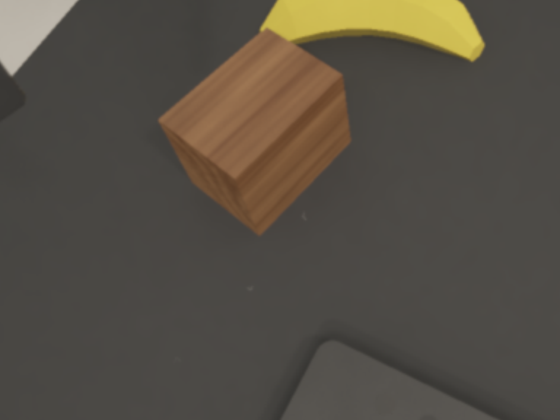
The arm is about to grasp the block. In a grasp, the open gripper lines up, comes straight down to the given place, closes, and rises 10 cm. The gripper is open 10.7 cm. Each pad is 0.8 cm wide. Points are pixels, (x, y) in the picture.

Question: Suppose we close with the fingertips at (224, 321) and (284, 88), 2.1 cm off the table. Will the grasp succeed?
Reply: No
